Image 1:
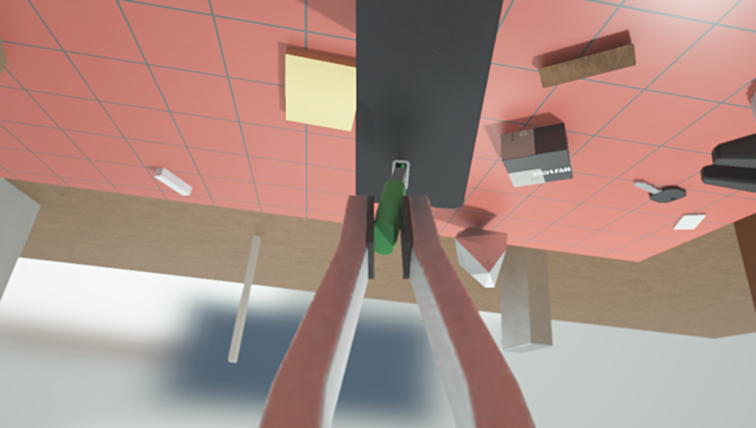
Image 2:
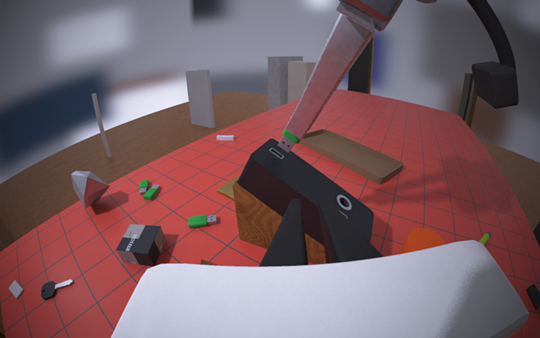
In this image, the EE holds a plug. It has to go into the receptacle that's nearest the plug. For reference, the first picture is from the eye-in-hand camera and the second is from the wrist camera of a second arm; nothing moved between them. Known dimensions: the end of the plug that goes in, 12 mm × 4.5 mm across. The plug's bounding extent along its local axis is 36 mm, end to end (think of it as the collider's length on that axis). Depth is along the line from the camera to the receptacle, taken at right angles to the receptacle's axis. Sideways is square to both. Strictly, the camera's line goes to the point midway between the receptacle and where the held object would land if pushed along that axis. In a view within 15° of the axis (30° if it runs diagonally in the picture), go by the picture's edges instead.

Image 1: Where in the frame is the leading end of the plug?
(399, 180)
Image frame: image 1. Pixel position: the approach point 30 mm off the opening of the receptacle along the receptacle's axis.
(397, 221)
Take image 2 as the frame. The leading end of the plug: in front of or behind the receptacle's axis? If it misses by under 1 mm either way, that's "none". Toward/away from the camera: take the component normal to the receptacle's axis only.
none
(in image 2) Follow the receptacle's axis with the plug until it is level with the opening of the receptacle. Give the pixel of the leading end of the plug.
(279, 155)
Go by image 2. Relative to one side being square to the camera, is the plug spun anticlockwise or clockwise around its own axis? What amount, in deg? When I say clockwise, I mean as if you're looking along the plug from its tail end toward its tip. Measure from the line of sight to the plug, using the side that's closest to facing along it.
Can't tell exactly from this view: somewhere between 24° clockwise and 9° anticlockwise. I'd look again from closer, or from another side.
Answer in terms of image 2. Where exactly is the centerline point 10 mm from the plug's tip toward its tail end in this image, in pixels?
(289, 139)
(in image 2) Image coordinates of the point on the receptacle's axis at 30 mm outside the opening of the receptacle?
(291, 128)
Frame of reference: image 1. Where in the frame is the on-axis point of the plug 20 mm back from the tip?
(391, 210)
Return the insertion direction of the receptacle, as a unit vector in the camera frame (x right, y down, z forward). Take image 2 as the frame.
[-0.41, 0.68, 0.61]
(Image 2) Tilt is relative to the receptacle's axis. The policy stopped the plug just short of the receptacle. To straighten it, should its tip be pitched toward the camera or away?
Its tip should be pitched away from the camera.
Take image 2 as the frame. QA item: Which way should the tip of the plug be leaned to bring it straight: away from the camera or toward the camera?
The tip should be leaned 7° away from the camera.
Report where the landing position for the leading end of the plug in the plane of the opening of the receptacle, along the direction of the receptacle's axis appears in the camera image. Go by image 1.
(400, 168)
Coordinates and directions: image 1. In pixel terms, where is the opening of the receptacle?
(400, 175)
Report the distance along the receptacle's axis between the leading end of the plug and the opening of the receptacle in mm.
9 mm
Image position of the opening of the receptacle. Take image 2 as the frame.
(276, 153)
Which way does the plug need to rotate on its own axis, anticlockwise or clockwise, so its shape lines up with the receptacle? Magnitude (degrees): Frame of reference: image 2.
Clockwise, 2°
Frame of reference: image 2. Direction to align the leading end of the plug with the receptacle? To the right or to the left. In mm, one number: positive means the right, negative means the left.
-3
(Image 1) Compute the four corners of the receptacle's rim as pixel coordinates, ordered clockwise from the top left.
(395, 162), (407, 163), (405, 188), (393, 187)
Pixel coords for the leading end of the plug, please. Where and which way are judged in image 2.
(283, 148)
